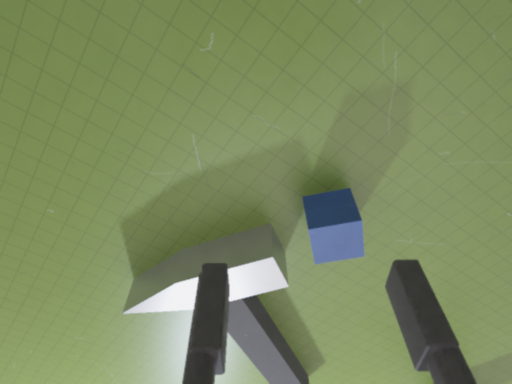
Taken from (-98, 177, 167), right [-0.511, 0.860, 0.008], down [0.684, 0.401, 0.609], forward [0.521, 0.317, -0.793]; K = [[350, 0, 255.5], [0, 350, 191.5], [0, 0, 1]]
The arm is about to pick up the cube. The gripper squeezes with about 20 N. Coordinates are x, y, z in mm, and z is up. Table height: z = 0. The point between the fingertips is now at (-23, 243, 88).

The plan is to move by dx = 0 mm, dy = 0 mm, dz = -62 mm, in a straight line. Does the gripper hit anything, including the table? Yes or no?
No

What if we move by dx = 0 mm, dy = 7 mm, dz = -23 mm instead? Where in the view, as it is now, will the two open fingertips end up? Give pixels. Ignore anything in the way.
(247, 237) and (383, 234)

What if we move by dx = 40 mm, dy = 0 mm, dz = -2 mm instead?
(183, 327) and (318, 324)

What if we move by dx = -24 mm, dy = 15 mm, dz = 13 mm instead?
(308, 284) and (495, 280)

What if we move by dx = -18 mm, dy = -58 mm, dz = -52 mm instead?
(125, 96) and (268, 93)

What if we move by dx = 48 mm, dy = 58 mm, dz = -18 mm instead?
(286, 336) and (394, 334)

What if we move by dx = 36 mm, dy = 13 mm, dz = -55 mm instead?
(223, 240) and (326, 238)

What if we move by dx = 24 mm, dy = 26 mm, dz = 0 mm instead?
(258, 329) and (394, 327)
